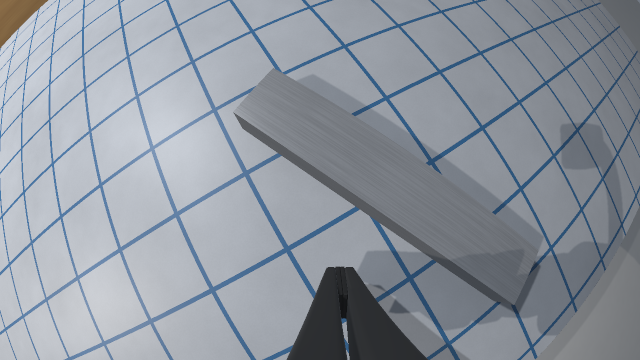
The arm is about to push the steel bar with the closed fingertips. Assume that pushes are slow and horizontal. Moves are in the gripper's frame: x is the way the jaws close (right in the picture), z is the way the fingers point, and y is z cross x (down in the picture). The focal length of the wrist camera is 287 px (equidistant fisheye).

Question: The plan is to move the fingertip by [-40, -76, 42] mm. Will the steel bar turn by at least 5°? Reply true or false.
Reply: true

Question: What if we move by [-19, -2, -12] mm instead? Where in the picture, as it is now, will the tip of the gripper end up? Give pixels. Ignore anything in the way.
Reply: [297, 289]

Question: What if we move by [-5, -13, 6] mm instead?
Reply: [329, 248]

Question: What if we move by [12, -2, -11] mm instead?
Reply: [366, 288]
